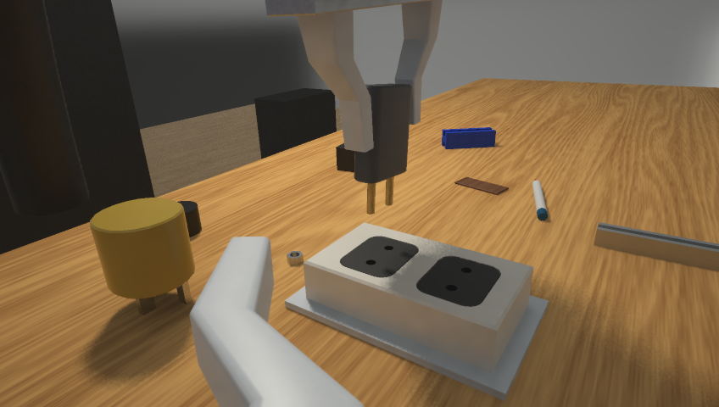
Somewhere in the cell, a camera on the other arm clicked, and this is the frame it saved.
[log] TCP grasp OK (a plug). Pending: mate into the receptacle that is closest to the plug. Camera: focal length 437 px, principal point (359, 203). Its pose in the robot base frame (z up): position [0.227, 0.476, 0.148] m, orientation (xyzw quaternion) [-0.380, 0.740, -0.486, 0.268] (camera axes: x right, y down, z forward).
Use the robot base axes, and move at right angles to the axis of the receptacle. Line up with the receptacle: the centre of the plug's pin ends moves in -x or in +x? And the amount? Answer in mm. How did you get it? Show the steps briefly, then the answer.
Move right ≈ -0.2 mm, along [-0.60, -0.80, 0.00]
Move away from the camera ≈ -6.6 mm, along [0.80, -0.60, 0.00]
x: -0.2 × -0.6 + -6.6 × 0.8 = -5.2 mm
Answer: -x, 5.2 mm
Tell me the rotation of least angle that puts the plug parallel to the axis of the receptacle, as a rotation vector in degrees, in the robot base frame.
[-5, -2, 0]
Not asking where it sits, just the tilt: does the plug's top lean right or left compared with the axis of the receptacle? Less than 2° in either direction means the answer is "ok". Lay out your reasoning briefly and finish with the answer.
Tip at (379, 209)
50 mm back along its center line: (383, 116)
If it were straight, that would be at (379, 117)
The difference has a component of 4.9 px right
At about 1.97 px/mm, that's 4.9 / 1.97 = 2.5 mm
Its top leans asin(2.5 / 50) = 3° that way, so its tip points left
Answer: Right
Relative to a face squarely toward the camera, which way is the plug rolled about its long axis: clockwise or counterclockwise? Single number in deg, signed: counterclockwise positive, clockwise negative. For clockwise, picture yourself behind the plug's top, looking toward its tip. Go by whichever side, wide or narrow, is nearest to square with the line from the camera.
-31
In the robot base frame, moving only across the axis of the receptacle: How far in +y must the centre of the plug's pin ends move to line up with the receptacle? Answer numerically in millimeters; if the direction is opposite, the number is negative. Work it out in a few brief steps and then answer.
Move right ≈ -0.2 mm, along [-0.60, -0.80, 0.00]
Move away from the camera ≈ -6.6 mm, along [0.80, -0.60, 0.00]
y: -0.2 × -0.8 + -6.6 × -0.6 = 4.1 mm
Answer: 4.1
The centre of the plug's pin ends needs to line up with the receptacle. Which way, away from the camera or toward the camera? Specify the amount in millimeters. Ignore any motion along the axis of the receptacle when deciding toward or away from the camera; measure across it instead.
Toward, 6.6 mm
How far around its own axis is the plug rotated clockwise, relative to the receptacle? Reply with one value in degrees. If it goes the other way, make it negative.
0
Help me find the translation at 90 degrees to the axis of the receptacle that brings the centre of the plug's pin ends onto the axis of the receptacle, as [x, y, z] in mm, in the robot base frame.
[-5.2, 4.1, 0.0]
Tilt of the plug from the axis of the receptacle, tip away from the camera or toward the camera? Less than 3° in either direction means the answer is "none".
Toward
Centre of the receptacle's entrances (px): (380, 254)
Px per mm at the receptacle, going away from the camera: 0.9
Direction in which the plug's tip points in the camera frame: [-0.03, 0.95, 0.30]
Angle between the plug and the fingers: 10°
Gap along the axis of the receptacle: 24.9 mm
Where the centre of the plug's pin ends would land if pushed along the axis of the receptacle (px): (380, 249)
